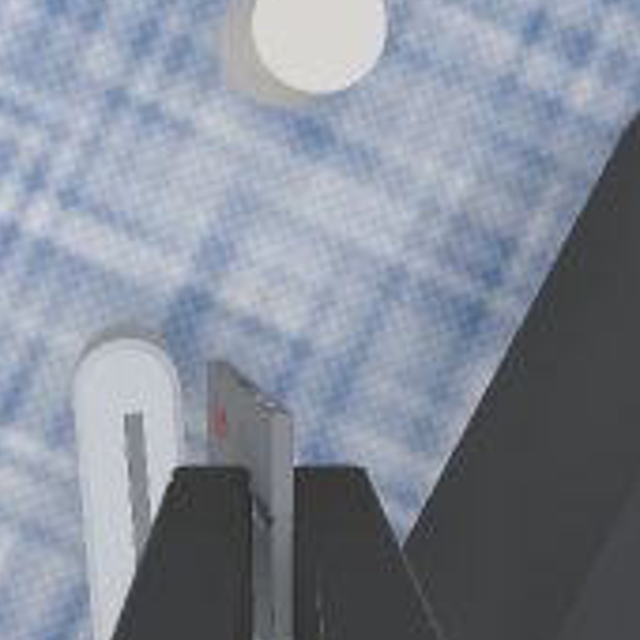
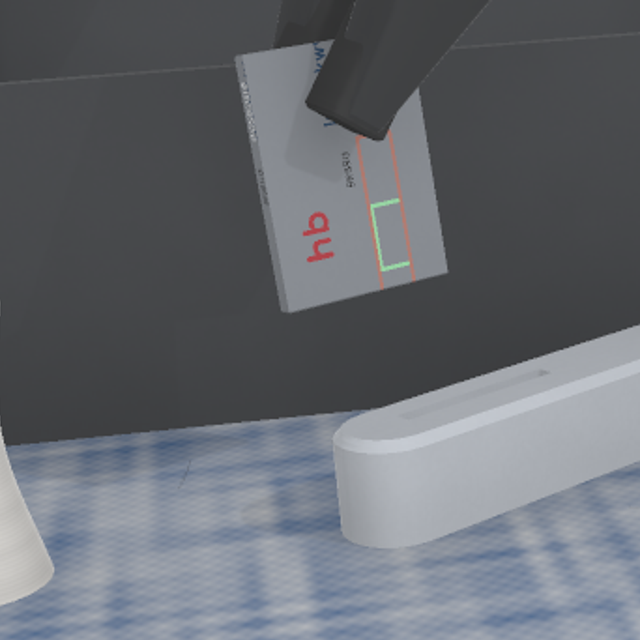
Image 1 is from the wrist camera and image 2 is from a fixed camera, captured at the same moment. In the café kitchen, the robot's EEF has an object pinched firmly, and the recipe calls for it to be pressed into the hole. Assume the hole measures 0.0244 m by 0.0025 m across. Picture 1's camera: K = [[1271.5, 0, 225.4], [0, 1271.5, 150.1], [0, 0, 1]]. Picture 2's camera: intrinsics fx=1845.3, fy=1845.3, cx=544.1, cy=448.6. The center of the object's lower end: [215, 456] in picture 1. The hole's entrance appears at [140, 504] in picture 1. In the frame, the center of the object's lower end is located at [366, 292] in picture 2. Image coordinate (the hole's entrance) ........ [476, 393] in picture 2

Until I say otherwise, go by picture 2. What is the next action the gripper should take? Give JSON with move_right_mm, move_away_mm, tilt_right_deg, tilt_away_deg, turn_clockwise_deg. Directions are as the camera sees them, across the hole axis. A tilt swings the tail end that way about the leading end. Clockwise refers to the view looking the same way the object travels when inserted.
{"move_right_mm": 13.1, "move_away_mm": -2.4, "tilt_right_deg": 5, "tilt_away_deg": -6, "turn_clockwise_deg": -5}
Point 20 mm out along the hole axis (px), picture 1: [143, 555]
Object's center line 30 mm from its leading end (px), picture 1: [277, 530]
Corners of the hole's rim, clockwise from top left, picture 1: [123, 413], [142, 412], [157, 593], [138, 595]
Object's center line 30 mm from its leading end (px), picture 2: [326, 57]
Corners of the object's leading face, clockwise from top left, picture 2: [281, 312], [439, 272], [448, 273], [289, 313]
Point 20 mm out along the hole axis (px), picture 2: [465, 244]
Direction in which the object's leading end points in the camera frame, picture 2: [0.14, 0.96, 0.25]
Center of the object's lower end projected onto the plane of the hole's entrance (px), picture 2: [376, 396]
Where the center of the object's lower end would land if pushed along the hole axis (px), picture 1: [207, 429]
